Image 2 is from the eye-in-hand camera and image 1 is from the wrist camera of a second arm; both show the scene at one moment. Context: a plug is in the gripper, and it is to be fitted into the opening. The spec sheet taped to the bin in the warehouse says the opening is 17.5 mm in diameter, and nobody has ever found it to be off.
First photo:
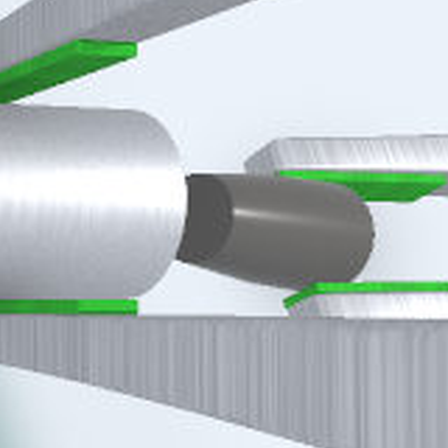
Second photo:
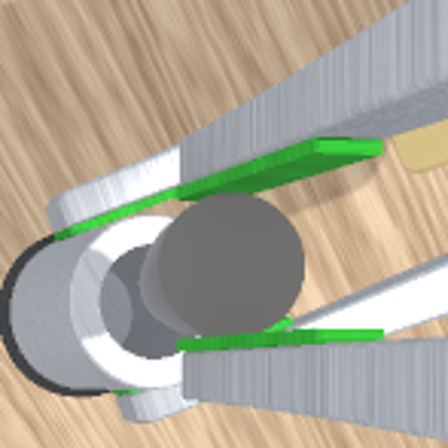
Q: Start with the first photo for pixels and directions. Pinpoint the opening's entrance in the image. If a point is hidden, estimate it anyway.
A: [125, 205]
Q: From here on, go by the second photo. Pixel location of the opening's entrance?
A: [153, 301]
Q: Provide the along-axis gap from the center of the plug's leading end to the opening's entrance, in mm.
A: 10.9
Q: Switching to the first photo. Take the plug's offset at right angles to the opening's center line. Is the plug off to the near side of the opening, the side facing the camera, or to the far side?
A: near
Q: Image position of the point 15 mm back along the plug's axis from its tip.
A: [260, 228]
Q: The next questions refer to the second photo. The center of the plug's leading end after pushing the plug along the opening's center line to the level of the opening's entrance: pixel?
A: [154, 288]
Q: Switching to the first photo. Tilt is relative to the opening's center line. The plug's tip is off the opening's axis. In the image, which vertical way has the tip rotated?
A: Up
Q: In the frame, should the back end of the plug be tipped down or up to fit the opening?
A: up
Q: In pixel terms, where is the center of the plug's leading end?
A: [194, 218]
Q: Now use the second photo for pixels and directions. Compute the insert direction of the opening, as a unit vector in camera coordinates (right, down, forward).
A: [-0.23, 0.01, 0.97]
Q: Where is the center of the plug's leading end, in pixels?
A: [184, 283]
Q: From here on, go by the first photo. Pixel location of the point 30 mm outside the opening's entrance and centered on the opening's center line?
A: [297, 208]
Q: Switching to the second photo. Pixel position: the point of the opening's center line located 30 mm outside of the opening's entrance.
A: [247, 286]
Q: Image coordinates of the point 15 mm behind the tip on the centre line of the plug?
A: [206, 275]
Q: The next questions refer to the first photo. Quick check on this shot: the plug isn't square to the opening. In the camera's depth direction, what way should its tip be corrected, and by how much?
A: Away from the camera, 13°
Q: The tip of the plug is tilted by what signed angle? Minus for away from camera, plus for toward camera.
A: +13°
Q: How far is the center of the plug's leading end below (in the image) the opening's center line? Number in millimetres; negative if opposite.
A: +1.7
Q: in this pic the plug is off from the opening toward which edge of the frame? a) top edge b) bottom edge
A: b
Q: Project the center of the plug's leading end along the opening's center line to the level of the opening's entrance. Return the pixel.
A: [129, 217]
